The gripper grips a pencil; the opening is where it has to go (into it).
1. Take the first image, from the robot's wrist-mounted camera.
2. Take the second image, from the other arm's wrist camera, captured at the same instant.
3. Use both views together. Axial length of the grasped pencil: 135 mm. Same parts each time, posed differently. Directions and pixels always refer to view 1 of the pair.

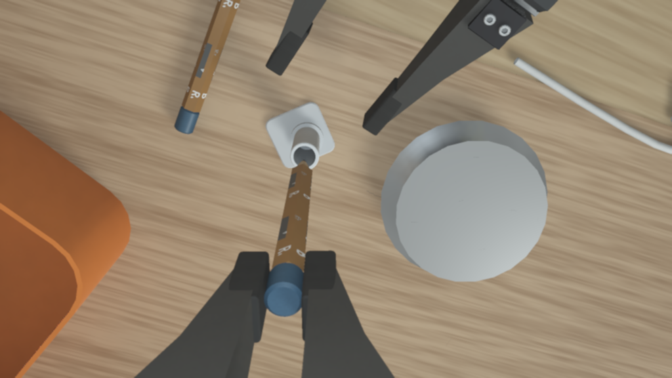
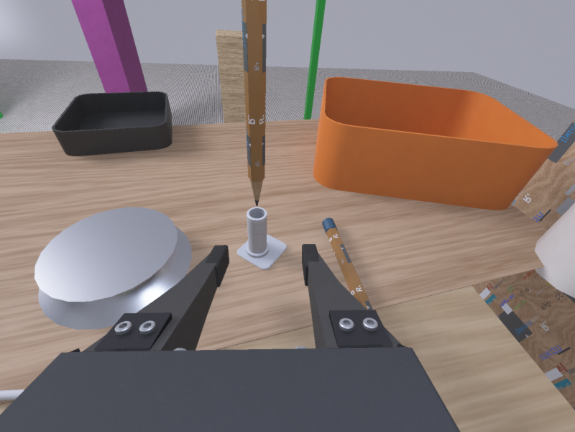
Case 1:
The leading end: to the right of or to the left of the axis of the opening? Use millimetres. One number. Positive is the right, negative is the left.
0.0
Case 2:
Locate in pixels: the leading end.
(303, 160)
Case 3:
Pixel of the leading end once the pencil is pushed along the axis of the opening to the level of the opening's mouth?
(304, 156)

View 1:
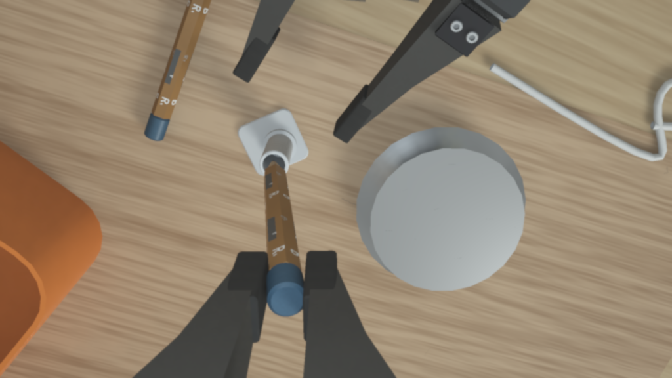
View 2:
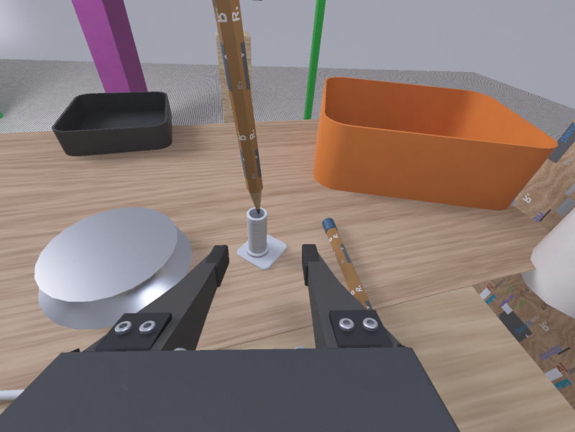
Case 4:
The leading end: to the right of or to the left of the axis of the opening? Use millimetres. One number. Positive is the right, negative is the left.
-0.9
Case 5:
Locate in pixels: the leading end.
(273, 161)
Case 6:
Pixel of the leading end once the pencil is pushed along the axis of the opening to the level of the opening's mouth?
(273, 160)
